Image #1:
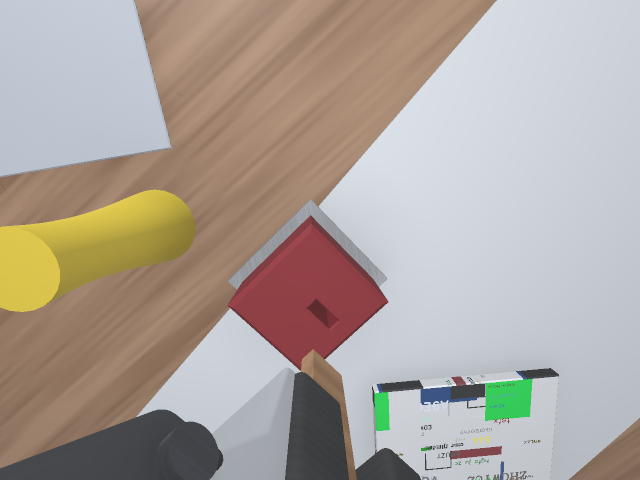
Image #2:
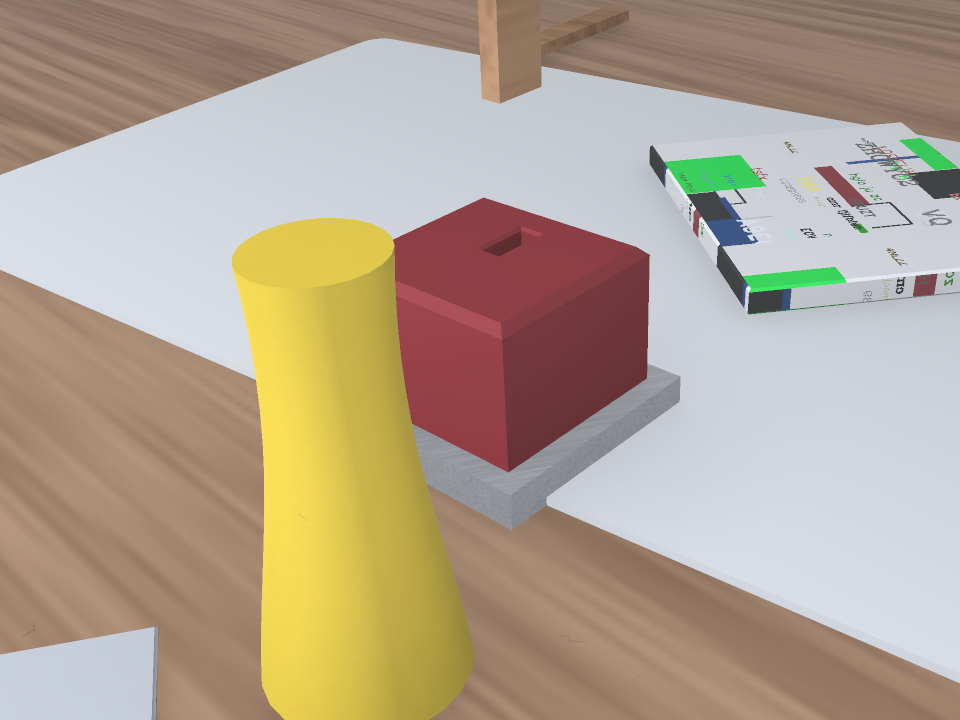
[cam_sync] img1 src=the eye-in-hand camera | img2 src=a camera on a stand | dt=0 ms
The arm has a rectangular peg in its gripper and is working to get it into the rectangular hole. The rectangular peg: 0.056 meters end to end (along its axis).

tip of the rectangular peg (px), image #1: (321, 367)
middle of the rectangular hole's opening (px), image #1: (322, 315)
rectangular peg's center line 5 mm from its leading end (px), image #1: (322, 379)
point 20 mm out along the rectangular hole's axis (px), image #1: (326, 345)
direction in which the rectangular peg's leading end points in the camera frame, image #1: [-0.02, -0.20, 0.98]
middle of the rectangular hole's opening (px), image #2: (510, 240)
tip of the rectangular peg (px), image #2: (512, 92)
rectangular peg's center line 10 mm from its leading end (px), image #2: (510, 34)
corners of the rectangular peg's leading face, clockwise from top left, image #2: (481, 98), (523, 81), (541, 86), (499, 103)
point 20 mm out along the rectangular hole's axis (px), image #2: (505, 137)
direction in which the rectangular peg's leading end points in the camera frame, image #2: [0.04, 0.85, 0.52]
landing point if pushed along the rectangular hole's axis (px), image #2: (518, 244)
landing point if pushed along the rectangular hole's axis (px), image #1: (318, 319)

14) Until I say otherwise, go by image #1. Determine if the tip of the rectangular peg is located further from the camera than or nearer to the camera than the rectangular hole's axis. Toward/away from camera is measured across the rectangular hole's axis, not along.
further

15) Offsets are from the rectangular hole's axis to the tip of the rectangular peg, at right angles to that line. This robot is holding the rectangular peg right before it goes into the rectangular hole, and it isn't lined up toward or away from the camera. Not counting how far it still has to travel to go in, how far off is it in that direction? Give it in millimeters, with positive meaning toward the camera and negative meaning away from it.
-1.2 mm

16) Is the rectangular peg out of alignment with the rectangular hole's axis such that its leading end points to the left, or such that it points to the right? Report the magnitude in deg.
right, 1 degree

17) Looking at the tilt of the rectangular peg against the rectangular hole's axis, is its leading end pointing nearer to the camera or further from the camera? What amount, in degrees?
0 degrees
